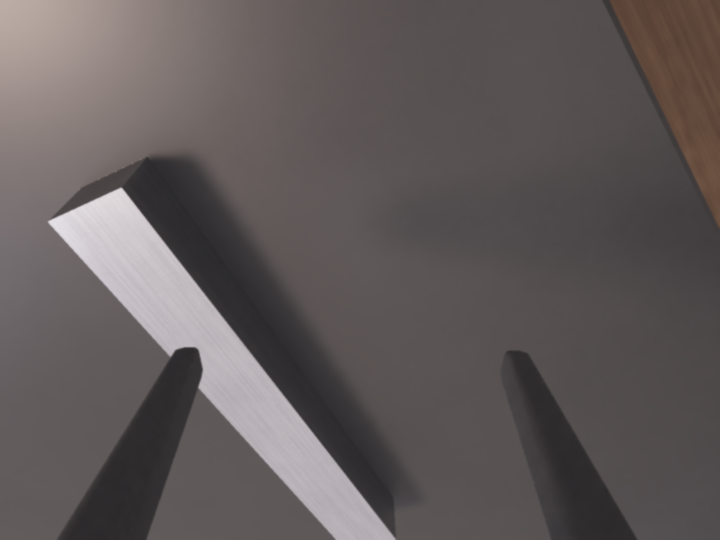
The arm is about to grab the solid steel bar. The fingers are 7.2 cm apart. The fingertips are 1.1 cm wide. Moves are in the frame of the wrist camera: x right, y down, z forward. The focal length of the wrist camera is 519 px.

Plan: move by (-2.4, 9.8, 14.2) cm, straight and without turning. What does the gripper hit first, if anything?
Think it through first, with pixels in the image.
Path of the gripper's tip: (352, 361) to (308, 503)
Height above the table: 6.6 cm to 0.6 cm
After 16.1 cm, a finger hits the solid steel bar at (384, 506).
Answer: The solid steel bar

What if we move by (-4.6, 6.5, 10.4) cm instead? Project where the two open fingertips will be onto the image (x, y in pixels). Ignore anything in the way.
(167, 467) and (332, 468)

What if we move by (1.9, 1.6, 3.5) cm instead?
(299, 393) and (533, 396)
